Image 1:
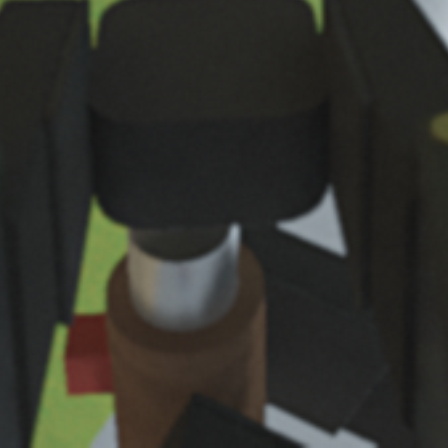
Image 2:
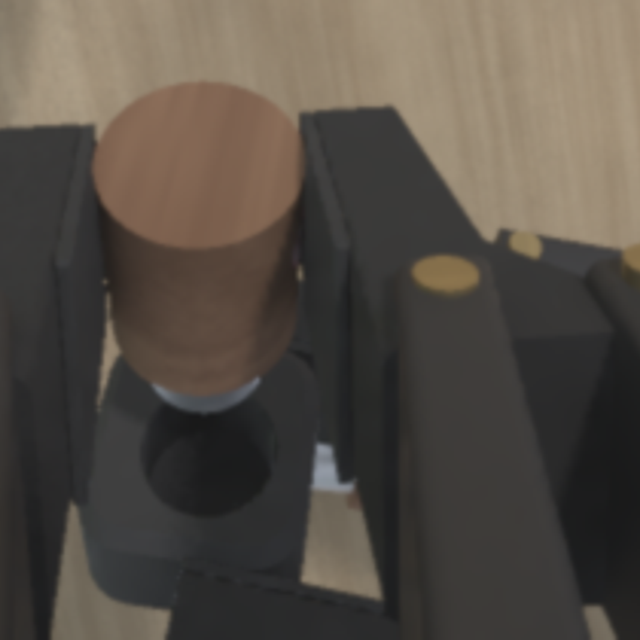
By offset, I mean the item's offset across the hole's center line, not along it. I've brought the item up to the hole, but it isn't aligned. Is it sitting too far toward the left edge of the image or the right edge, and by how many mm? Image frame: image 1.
The left edge, 5 mm

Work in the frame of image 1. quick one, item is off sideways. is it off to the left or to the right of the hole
to the left

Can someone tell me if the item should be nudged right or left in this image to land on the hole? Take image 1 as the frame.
It should be nudged right.

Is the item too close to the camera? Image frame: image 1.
No.

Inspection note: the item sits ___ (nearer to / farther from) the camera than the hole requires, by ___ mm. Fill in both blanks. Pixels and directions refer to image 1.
Farther from, 1 mm

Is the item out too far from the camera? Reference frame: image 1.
Yes
